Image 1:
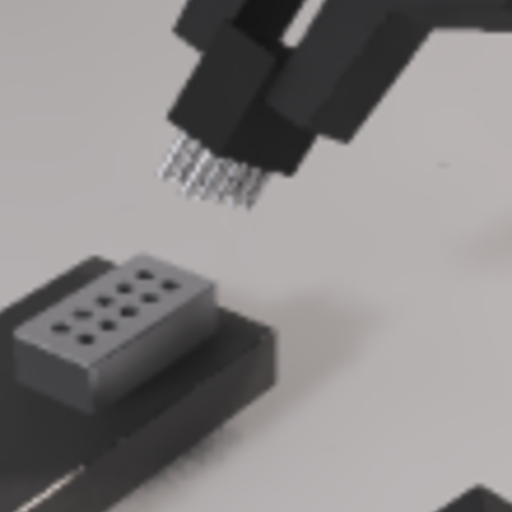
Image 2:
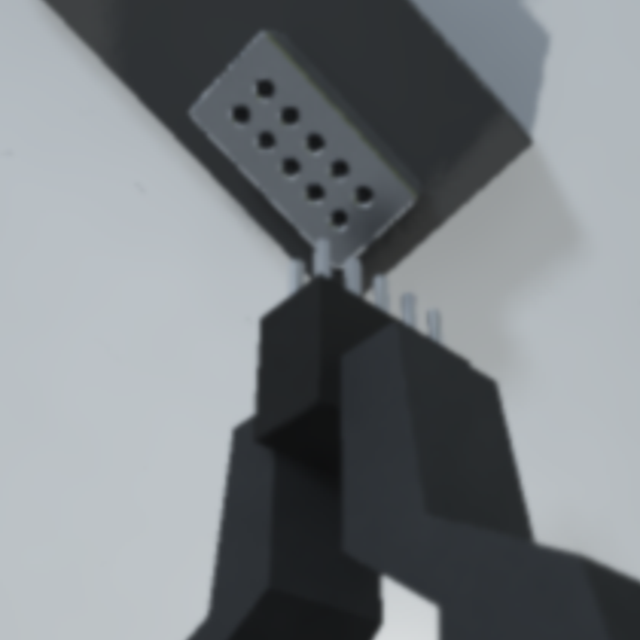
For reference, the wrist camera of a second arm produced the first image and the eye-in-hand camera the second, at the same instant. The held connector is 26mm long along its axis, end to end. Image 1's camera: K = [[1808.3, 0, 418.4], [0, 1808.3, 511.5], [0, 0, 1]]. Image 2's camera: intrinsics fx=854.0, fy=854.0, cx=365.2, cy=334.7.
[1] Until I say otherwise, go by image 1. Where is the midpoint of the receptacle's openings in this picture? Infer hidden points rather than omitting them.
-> (117, 305)
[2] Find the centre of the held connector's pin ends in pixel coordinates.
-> (204, 192)
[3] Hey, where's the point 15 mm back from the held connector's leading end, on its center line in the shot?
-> (252, 113)
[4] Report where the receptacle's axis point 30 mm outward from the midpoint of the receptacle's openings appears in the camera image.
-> (107, 133)
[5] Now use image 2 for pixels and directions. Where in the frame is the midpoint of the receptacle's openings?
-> (302, 155)
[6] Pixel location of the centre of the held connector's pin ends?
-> (367, 290)
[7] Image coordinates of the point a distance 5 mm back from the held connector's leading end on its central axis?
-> (368, 319)
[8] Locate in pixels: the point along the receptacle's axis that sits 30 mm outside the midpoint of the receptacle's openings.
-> (239, 189)
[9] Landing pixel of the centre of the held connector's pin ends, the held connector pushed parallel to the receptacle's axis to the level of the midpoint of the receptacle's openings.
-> (381, 266)
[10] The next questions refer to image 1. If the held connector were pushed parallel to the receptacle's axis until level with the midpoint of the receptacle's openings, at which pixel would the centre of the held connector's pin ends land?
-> (206, 262)
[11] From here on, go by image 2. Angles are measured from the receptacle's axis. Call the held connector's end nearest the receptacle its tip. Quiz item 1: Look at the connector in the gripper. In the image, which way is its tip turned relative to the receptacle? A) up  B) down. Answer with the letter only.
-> A
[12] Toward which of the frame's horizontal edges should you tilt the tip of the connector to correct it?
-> Toward the bottom edge
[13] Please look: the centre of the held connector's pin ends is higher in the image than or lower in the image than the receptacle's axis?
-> lower
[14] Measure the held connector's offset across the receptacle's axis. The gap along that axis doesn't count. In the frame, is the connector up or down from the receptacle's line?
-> It's down from the line in the frame.
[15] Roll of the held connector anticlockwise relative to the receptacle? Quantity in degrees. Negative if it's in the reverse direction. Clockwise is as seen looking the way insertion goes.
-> 0.0
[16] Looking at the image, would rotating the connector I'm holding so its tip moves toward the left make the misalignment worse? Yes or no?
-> Yes
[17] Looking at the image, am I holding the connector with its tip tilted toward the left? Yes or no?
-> Yes
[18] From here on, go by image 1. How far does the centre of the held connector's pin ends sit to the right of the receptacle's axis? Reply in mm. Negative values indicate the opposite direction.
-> +15
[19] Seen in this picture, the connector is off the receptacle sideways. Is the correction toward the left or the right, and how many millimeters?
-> Toward the left, 15 mm
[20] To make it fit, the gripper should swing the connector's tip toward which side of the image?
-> Right
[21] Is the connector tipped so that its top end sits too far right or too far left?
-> right
